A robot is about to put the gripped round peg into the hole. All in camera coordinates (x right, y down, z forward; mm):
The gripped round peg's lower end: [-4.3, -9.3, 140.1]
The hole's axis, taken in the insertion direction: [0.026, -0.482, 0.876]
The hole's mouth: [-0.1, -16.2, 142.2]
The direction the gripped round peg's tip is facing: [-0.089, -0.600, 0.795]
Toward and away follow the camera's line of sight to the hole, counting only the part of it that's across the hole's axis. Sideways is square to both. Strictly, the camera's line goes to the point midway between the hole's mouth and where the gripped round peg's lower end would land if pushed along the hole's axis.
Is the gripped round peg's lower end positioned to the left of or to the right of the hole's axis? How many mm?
4 mm left
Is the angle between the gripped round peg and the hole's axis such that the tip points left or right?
left
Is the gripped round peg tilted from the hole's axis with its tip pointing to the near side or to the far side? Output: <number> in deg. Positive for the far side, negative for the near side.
-8
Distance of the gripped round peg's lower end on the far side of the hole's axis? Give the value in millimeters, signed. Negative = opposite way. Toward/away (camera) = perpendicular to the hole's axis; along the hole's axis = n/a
5
